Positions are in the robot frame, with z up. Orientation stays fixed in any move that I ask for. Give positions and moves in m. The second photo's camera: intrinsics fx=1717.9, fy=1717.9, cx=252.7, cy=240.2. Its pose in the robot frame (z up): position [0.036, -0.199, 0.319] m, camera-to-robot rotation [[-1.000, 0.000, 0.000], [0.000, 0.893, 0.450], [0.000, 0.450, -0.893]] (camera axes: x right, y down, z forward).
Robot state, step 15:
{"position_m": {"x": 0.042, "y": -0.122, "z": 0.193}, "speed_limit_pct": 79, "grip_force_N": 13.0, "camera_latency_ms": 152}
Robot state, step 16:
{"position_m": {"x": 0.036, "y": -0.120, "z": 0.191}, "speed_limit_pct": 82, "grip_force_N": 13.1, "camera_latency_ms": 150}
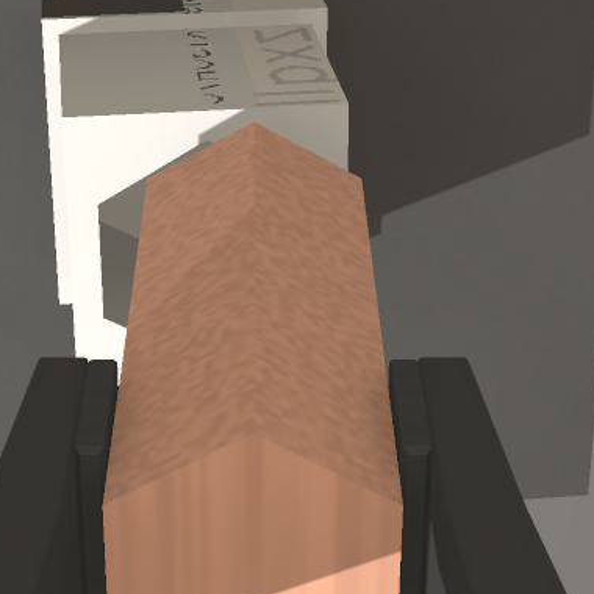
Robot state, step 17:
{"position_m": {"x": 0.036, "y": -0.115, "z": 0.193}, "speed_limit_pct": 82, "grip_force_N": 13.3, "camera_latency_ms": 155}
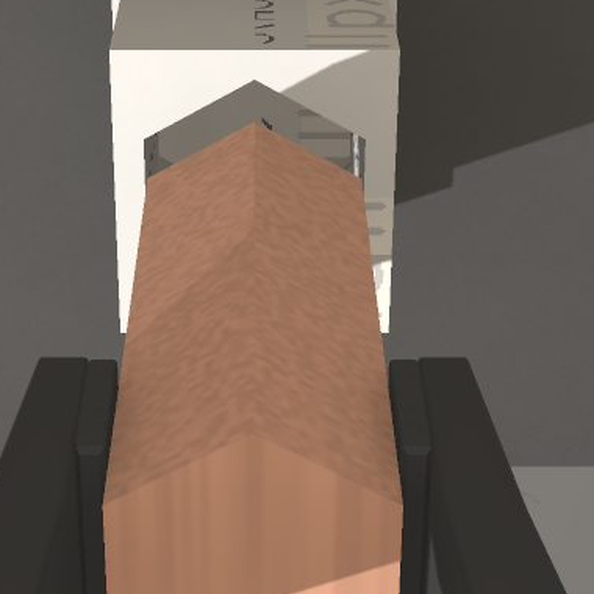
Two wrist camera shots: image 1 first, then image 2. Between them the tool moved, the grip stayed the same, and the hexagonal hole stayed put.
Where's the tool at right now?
{"x": 0.036, "y": -0.115, "z": 0.193}
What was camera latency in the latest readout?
155 ms
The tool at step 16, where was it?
{"x": 0.036, "y": -0.120, "z": 0.191}
